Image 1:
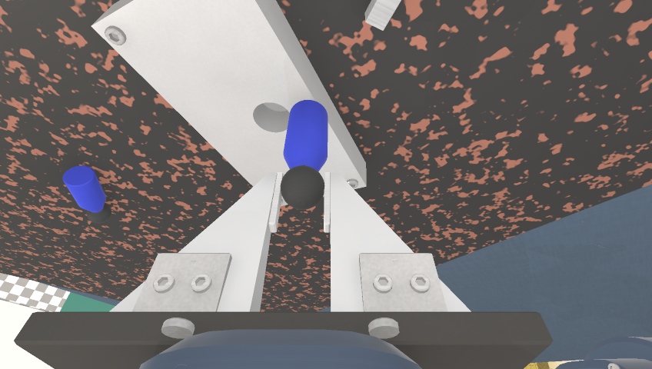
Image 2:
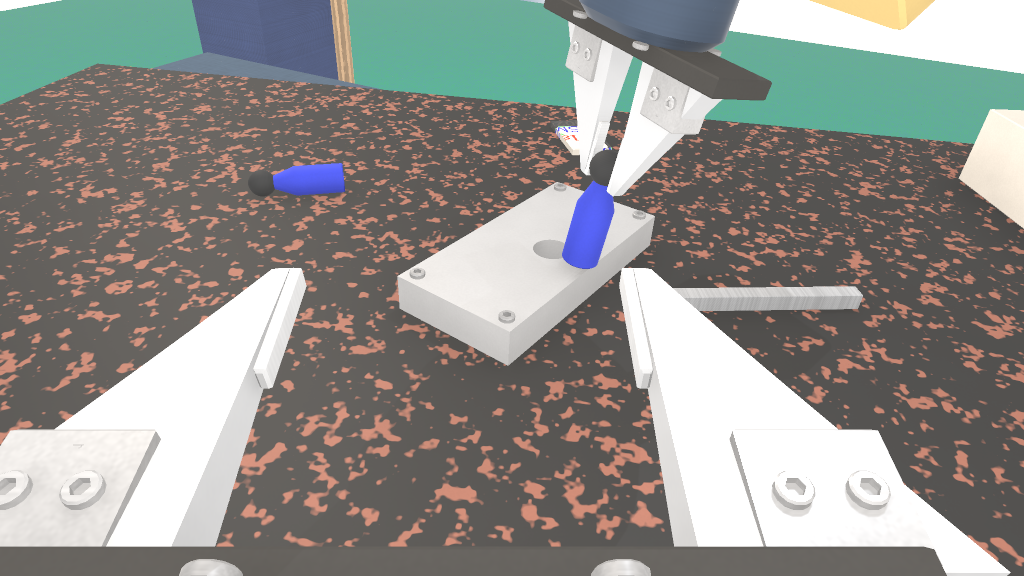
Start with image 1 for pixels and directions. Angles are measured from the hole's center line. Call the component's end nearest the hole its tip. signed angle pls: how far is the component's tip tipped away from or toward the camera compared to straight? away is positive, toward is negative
+9°
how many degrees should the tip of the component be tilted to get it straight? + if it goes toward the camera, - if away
+9°
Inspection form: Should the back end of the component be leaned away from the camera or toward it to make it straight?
The back end should be leaned 9° away from the camera.
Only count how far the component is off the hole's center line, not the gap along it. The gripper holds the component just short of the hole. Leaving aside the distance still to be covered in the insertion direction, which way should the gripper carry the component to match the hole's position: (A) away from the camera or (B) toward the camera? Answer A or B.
A
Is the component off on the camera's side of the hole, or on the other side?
the camera's side
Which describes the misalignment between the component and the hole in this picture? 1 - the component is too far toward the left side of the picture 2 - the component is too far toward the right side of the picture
2
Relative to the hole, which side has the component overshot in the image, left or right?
Right
